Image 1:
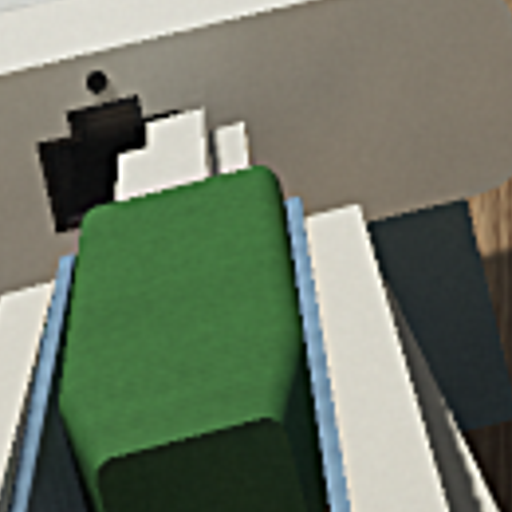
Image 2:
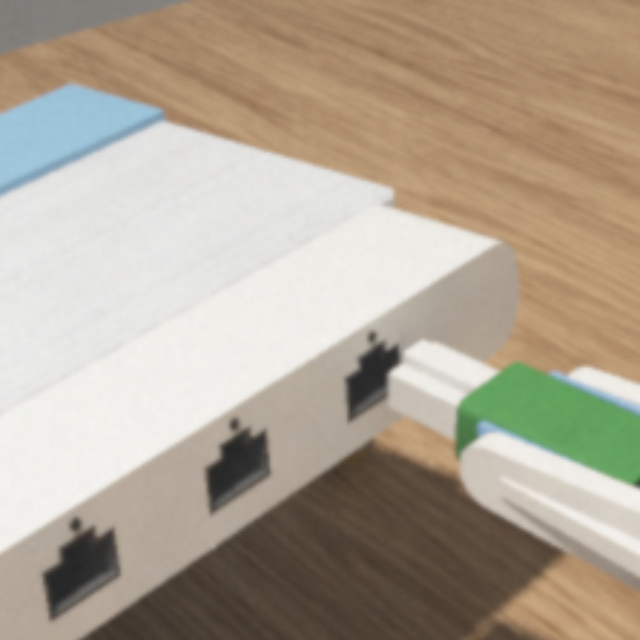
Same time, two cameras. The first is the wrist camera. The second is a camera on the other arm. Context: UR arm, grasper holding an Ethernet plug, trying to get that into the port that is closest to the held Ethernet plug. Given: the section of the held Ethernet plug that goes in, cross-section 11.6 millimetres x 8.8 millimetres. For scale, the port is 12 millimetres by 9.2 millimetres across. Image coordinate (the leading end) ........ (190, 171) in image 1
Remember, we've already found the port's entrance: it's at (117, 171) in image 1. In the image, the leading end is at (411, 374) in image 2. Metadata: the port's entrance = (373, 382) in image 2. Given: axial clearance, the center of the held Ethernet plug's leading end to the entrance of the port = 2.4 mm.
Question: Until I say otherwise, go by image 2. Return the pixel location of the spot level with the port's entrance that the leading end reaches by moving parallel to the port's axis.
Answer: (399, 369)

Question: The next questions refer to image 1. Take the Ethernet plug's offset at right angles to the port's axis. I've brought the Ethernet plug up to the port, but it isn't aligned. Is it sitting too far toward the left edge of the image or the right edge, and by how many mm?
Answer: The right edge, 6.7 mm

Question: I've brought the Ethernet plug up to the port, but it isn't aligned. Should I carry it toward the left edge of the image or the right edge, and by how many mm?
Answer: The left edge, 6.7 mm

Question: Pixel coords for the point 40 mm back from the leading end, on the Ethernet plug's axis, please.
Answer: (201, 445)

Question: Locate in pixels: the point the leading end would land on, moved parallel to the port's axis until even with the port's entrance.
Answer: (189, 162)

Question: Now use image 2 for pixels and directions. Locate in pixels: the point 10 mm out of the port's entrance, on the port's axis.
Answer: (422, 401)

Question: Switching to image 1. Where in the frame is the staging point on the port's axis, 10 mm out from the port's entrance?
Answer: (113, 212)

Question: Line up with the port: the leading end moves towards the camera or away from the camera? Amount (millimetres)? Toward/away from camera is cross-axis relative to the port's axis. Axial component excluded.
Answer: away, 1.0 mm

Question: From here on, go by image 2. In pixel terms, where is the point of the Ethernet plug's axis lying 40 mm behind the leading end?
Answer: (619, 473)

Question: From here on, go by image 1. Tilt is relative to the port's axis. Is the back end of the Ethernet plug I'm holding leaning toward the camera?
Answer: No.

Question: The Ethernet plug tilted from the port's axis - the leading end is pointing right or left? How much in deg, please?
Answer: left, 0.4°
